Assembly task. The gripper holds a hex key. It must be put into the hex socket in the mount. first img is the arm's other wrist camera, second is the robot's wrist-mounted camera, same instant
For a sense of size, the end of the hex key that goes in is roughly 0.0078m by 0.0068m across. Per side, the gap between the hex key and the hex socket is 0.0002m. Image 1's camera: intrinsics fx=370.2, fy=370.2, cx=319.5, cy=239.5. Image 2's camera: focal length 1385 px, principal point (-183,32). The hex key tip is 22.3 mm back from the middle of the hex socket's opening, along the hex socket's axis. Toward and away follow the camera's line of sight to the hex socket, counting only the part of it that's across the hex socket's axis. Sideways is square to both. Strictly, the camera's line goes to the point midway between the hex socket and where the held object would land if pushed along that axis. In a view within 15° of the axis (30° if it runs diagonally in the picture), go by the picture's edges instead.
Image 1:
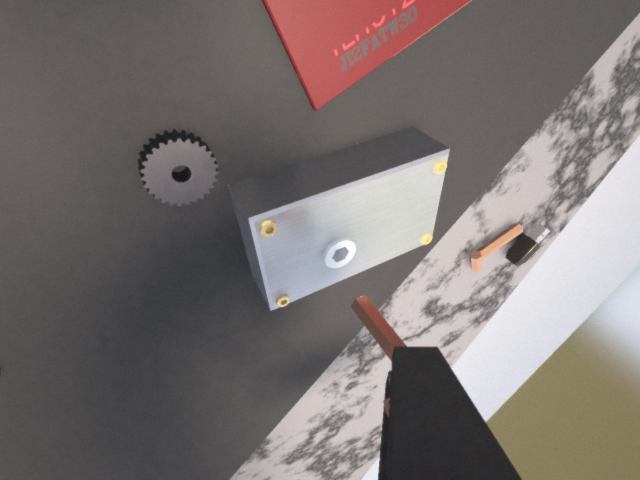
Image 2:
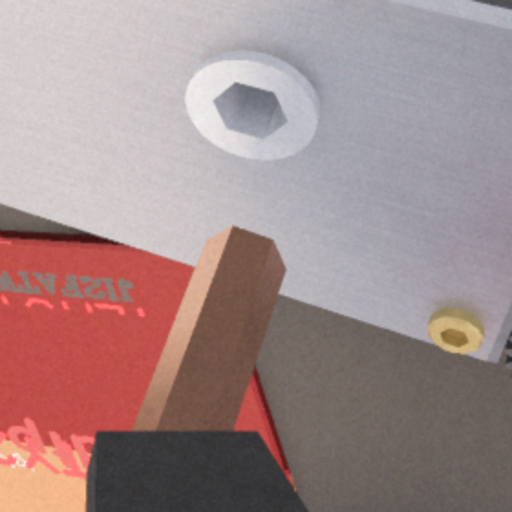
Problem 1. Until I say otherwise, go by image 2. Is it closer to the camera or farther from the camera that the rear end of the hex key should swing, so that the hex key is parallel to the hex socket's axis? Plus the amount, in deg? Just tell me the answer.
closer, 1°
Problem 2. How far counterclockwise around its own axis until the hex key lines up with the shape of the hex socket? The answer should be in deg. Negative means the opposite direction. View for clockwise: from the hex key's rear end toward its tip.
+3
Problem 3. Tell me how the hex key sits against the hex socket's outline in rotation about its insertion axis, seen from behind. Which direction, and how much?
Clockwise, 3 degrees
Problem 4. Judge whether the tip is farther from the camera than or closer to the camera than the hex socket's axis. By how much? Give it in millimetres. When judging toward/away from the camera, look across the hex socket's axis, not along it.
closer, 3.1 mm
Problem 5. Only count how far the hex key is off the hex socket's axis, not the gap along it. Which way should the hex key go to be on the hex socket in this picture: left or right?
left
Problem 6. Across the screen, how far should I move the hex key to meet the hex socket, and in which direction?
4.6 mm to the left
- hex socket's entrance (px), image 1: (340,254)
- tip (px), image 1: (359,301)
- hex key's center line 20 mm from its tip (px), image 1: (391,343)
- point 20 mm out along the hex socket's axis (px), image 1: (367,287)
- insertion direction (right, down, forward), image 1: [-0.46, -0.58, 0.67]
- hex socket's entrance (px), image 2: (249,111)
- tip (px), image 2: (247,251)
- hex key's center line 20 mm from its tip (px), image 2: (188,414)
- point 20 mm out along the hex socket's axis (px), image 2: (200,237)
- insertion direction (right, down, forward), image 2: [0.46, -0.60, 0.66]
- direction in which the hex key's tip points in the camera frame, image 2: [0.46, -0.61, 0.65]
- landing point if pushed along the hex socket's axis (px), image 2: (299,105)
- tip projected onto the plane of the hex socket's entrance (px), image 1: (330,263)
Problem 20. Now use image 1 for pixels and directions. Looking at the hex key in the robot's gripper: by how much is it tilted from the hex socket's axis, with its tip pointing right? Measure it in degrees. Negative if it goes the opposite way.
-1
